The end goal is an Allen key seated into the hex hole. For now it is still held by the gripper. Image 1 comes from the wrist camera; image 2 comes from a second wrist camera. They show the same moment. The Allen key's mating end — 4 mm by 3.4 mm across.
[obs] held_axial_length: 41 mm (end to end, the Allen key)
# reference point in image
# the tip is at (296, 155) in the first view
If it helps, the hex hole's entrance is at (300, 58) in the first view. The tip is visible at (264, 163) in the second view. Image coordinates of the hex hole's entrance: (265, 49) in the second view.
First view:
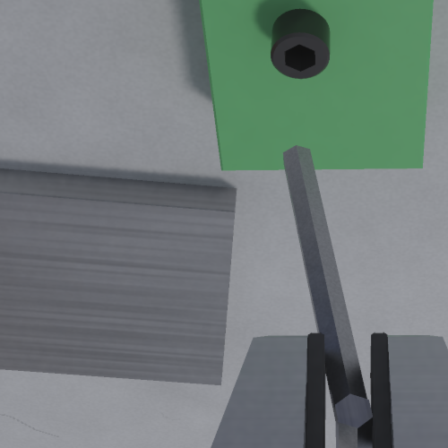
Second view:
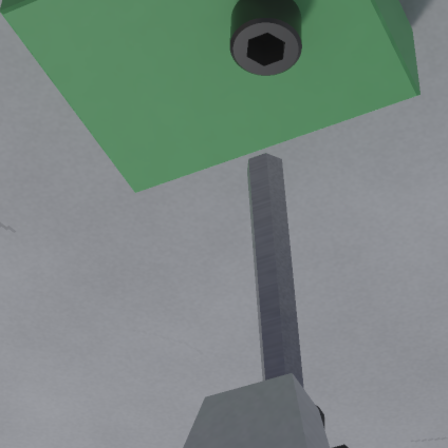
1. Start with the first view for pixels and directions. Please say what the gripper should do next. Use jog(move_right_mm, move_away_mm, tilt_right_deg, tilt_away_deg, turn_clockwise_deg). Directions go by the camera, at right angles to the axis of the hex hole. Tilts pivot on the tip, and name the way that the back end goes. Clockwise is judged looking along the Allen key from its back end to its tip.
jog(0.0, 0.0, -10, 1, 0)
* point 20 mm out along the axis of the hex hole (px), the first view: (296, 159)
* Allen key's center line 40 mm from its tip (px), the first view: (356, 431)
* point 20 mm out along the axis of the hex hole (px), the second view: (264, 168)
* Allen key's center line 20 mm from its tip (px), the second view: (278, 329)
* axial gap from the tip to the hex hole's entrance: 19.2 mm
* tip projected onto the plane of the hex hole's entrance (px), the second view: (265, 49)
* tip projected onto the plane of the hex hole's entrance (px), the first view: (300, 58)
